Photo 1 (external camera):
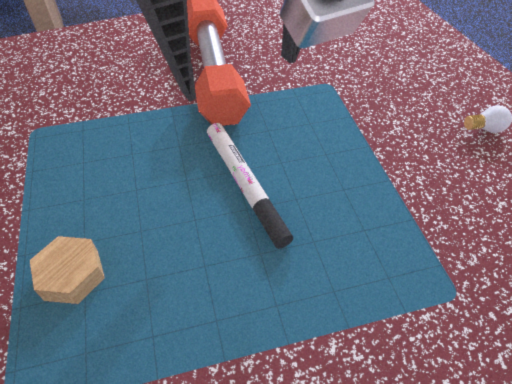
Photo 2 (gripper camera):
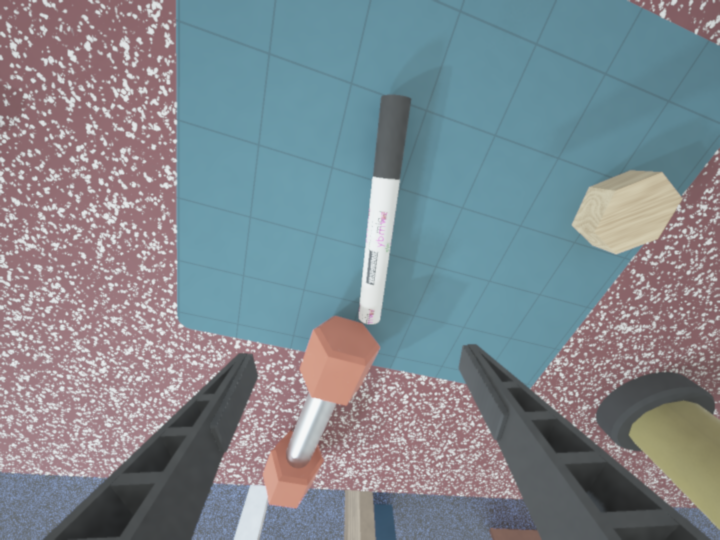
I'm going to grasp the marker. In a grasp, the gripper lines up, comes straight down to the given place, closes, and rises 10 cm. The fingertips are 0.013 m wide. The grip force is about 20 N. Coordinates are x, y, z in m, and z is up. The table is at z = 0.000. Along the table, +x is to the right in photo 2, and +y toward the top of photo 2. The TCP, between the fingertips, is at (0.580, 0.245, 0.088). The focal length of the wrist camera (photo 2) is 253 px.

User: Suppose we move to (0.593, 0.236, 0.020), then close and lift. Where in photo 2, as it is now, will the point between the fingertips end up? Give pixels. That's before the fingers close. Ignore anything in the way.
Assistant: (376, 294)

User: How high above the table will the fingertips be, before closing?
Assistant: 0.020 m

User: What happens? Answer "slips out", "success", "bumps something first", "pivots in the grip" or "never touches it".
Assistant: never touches it

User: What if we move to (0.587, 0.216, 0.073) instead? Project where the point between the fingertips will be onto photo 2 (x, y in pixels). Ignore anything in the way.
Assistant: (373, 381)

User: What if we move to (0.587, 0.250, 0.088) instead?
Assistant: (376, 351)

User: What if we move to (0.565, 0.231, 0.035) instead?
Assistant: (333, 315)

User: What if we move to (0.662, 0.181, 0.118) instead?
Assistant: (558, 525)
